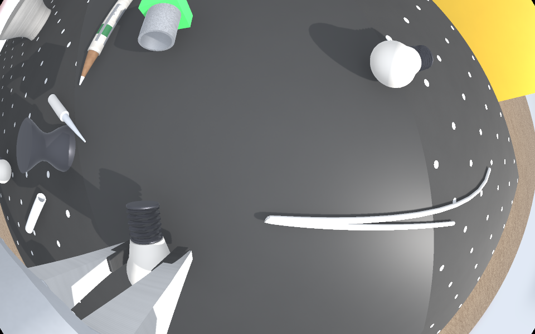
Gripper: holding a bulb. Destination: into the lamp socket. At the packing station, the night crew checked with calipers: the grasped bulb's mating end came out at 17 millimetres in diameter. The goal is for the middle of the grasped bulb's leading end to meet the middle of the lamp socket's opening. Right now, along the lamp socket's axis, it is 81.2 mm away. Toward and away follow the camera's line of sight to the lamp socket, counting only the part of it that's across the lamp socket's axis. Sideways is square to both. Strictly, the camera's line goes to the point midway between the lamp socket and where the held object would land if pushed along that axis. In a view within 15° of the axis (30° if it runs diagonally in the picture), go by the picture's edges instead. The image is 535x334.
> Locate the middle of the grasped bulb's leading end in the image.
(142, 203)

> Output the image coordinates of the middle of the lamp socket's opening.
(156, 41)

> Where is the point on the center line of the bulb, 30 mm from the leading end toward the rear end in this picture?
(151, 262)

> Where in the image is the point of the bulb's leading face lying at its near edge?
(142, 206)

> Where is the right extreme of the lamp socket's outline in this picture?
(171, 43)

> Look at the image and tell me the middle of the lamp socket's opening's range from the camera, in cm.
11.3 cm

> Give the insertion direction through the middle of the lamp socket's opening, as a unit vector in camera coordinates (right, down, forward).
[-0.01, -1.00, -0.01]

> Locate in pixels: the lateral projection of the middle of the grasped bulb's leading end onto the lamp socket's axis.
(142, 203)

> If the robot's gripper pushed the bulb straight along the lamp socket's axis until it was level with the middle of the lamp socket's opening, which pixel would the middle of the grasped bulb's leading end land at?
(155, 41)

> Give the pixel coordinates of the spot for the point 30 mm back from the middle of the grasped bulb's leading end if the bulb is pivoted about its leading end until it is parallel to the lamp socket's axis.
(151, 262)
